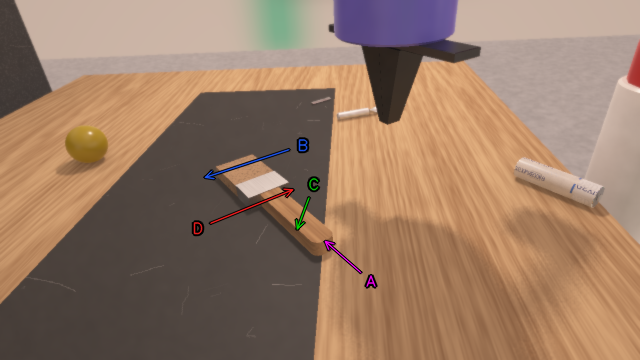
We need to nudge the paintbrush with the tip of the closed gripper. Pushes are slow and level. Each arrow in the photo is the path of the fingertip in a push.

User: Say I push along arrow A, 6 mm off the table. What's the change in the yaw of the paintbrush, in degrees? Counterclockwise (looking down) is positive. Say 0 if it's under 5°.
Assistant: 0
